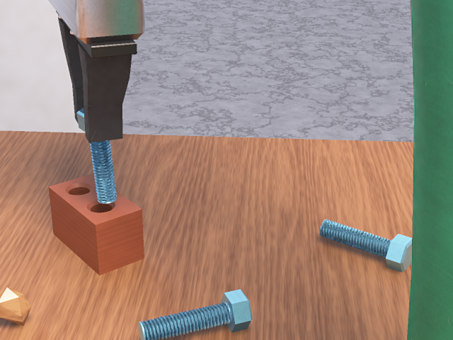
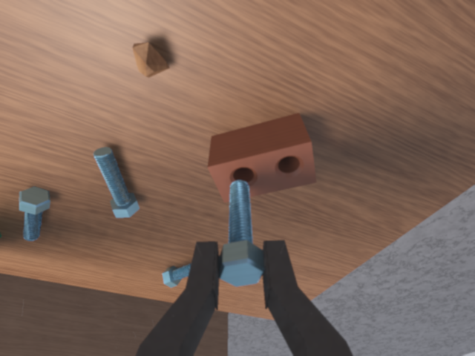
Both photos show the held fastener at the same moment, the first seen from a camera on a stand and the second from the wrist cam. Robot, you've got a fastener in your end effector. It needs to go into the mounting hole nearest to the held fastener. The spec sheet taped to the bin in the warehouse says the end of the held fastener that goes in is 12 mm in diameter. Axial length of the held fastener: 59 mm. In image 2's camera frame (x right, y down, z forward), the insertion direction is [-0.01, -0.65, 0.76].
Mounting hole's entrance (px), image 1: (101, 205)
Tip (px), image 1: (107, 199)
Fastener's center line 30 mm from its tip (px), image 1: (101, 154)
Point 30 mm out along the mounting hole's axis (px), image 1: (97, 161)
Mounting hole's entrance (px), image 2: (243, 177)
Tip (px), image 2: (239, 187)
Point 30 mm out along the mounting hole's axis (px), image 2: (245, 214)
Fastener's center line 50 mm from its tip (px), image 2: (240, 258)
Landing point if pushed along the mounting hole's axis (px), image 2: (239, 181)
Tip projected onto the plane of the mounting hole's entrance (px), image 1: (107, 206)
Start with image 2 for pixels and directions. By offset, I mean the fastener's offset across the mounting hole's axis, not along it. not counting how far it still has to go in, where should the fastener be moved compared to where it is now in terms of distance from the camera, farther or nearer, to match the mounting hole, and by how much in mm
nearer, 3.4 mm
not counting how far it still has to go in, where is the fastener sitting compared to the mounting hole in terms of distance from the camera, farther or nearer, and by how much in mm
farther, 3.4 mm
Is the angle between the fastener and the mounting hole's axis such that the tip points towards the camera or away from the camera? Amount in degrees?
Away, 3°
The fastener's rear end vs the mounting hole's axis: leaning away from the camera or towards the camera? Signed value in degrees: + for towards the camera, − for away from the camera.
3
